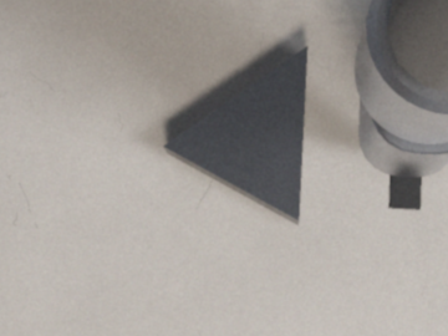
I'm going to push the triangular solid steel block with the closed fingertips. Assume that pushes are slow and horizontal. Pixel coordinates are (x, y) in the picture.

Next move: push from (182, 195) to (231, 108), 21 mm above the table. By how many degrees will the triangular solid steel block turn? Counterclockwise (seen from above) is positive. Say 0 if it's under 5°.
-41
